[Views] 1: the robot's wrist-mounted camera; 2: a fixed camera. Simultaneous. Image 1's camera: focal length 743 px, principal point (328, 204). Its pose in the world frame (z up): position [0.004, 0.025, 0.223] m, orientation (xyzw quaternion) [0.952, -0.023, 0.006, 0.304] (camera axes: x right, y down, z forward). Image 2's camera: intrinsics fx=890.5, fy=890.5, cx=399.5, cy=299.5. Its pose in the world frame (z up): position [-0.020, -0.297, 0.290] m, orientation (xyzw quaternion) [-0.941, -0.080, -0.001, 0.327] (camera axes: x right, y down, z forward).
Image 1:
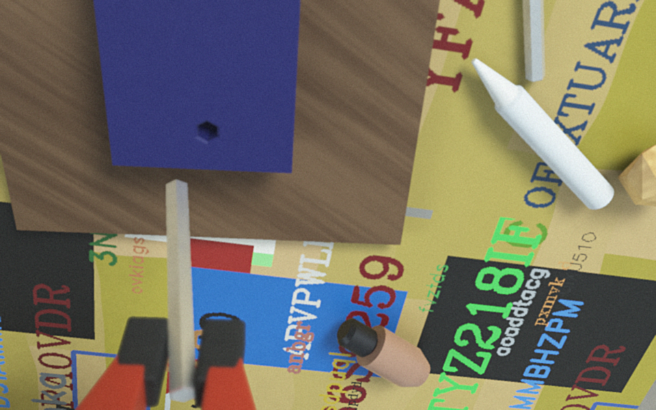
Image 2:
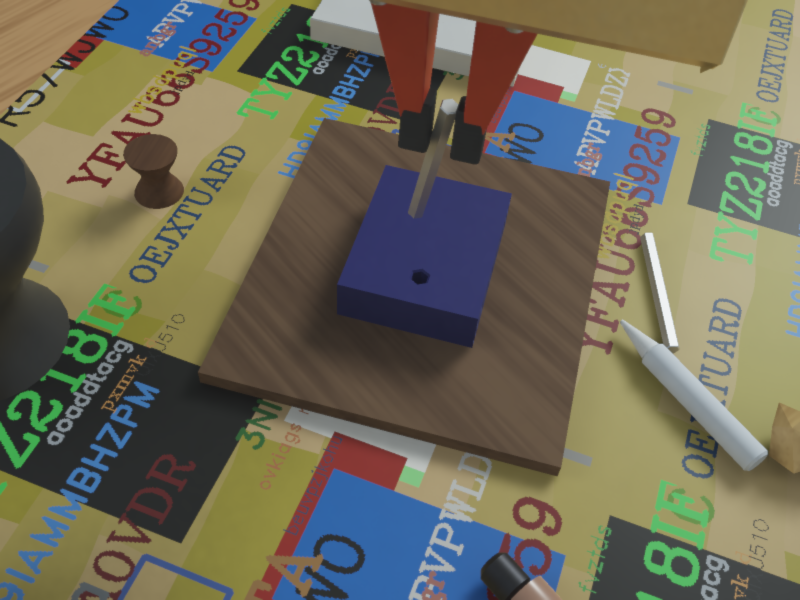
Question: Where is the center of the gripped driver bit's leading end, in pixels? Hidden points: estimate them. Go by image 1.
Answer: (176, 187)
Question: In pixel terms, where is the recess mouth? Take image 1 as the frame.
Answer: (207, 132)
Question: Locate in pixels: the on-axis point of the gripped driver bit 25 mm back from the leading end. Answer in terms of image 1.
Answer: (179, 262)
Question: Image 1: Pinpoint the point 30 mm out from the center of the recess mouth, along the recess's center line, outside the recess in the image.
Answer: (194, 190)
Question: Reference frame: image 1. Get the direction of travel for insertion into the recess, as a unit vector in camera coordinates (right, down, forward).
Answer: [-0.03, -0.58, 0.82]
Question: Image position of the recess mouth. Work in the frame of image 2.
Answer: (419, 276)
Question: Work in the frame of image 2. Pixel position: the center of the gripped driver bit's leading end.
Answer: (415, 212)
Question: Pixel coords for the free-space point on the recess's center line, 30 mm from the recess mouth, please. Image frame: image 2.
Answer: (425, 222)
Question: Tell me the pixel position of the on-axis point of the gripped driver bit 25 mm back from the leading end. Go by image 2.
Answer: (428, 172)
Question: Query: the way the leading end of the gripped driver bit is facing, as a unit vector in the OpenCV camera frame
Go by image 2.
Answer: [-0.15, 0.43, 0.89]
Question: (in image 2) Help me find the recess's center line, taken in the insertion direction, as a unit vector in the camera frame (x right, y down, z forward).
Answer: [-0.05, 0.62, 0.79]
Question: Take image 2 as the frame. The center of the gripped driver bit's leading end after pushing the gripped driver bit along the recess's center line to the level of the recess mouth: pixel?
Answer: (410, 270)
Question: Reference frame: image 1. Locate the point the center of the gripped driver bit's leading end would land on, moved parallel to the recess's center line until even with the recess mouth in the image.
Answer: (192, 125)
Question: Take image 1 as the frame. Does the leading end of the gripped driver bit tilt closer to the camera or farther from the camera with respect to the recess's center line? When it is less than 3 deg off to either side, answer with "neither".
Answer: Closer
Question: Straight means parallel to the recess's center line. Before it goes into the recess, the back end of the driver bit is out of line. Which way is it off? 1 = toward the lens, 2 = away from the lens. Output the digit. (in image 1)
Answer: 2
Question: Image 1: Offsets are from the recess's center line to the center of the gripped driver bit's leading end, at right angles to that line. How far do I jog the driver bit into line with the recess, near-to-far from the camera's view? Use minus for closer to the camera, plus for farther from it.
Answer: +0.9 mm
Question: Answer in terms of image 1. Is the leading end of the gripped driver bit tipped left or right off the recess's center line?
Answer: Left
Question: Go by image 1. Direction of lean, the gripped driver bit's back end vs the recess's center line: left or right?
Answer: Right
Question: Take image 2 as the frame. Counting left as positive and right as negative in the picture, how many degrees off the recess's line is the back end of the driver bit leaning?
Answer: -6.6°
